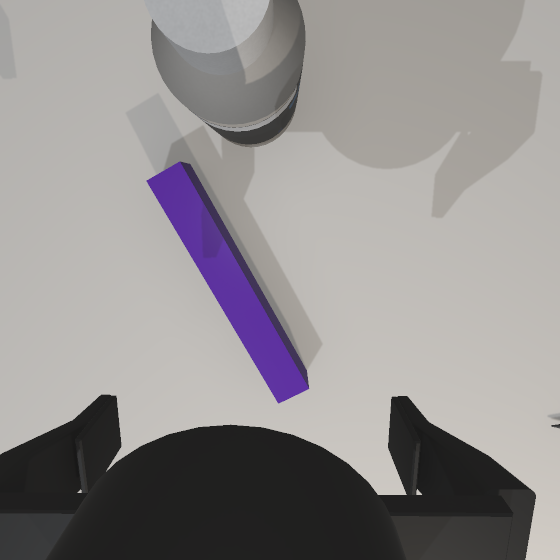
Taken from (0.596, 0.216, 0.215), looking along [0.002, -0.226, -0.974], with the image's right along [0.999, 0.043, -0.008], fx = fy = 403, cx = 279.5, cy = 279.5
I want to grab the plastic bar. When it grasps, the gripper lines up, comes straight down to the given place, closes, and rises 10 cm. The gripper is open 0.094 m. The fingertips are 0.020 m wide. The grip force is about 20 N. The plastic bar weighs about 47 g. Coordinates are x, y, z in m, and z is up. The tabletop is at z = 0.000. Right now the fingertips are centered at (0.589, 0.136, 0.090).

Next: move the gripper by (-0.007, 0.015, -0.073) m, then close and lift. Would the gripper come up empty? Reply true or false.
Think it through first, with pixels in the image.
Open fingertips: (160, 314) and (341, 315)
Their height above the table: 0.017 m
Way in: clear.
The fingers overlap it by 0.005 m from their tips.
Width at the pads: 0.030 m
Once gripped, the pads press on it head-on.
Weight: about 47 g
Center of mass: (235, 285), 0.016 m horizontally from the middle of where it's gripped
The pads can hold that.
Answer: false

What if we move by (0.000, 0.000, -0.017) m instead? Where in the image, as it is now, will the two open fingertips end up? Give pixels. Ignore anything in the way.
(137, 395) and (378, 396)

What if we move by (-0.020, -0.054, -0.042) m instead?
(117, 470) and (313, 471)

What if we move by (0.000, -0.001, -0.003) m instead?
(123, 418) and (386, 419)

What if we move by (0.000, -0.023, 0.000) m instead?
(122, 476) and (382, 478)
